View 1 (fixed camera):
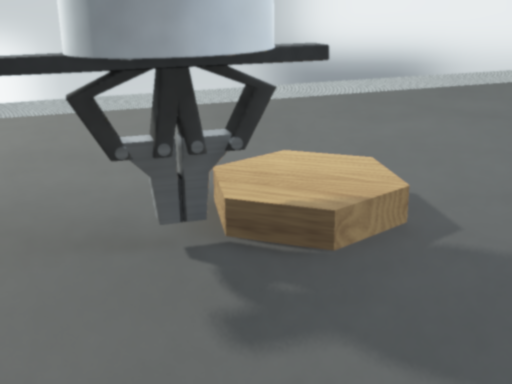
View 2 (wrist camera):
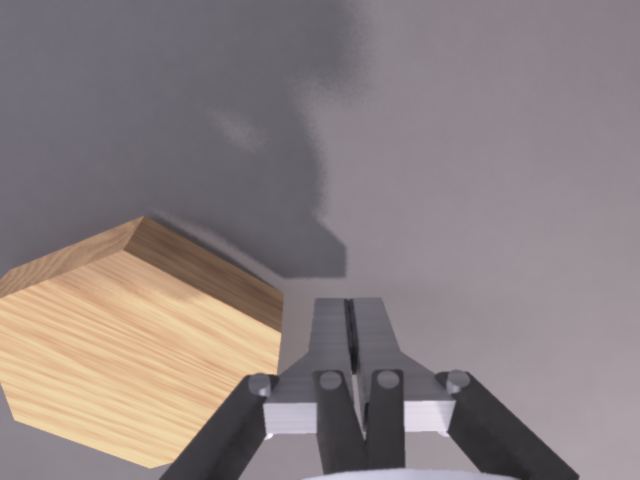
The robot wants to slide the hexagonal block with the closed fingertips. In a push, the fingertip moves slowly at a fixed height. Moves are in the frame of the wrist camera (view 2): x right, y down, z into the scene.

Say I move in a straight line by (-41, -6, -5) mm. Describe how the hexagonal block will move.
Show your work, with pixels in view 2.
The push goes from (347, 312) to (193, 293).
In view 2, it goes mostly left.
The center of mass is at (147, 357). Projected to the push's height, it's at (145, 364).
The push's line passes above the center of mass.
Pushing left, above the center of mass, turns it counterclockwise.
Answer: It slides, and turns counterclockwise by about 25° (seen from above).
